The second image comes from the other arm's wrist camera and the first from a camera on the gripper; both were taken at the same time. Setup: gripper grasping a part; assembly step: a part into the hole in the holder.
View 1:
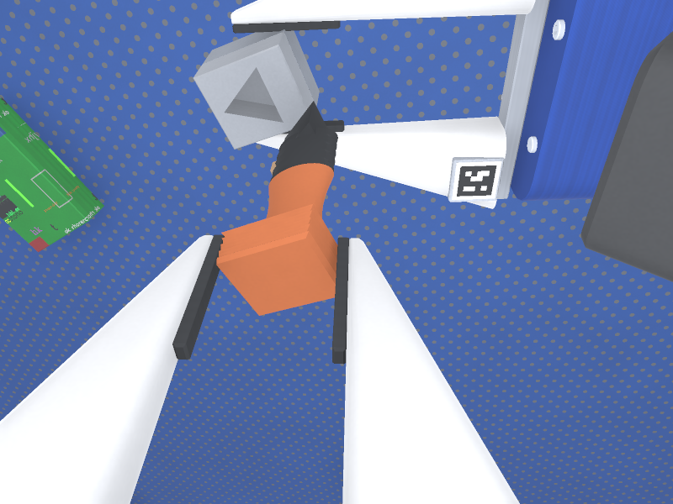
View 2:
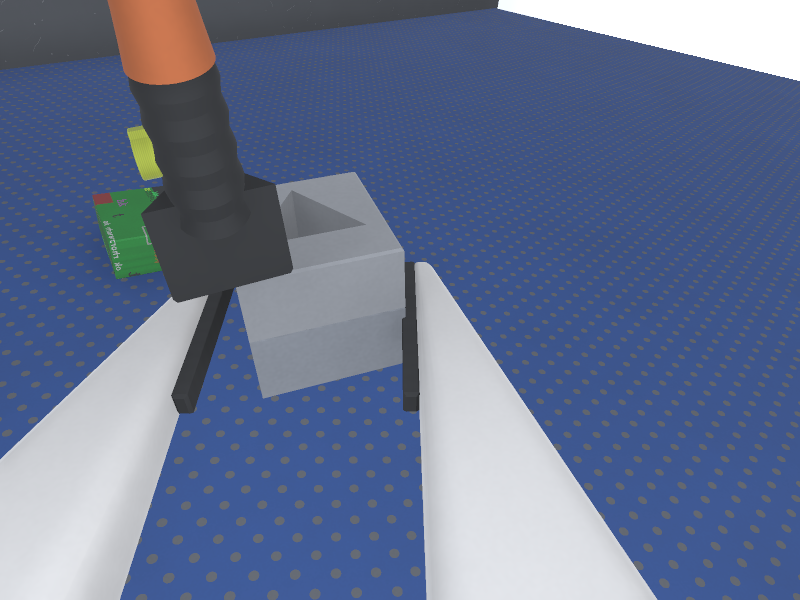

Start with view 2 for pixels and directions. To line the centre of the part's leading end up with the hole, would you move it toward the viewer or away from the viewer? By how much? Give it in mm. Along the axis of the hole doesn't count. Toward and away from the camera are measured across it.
Away, 14 mm
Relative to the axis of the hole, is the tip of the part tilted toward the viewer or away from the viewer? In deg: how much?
Toward, 2 degrees
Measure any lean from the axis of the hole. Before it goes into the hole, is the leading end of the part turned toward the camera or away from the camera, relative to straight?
toward
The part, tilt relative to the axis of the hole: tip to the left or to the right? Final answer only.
Right
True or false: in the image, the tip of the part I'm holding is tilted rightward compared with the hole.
True
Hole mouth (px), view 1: (254, 101)
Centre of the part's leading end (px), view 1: (311, 127)
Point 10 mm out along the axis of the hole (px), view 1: (248, 116)
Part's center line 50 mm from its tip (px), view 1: (289, 237)
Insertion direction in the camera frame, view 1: [0.05, -0.66, 0.75]
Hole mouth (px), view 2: (303, 219)
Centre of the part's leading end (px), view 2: (231, 270)
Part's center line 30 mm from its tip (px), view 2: (164, 41)
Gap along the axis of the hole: 2 mm
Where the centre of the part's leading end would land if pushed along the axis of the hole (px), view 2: (233, 281)
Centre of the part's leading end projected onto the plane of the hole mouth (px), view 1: (312, 124)
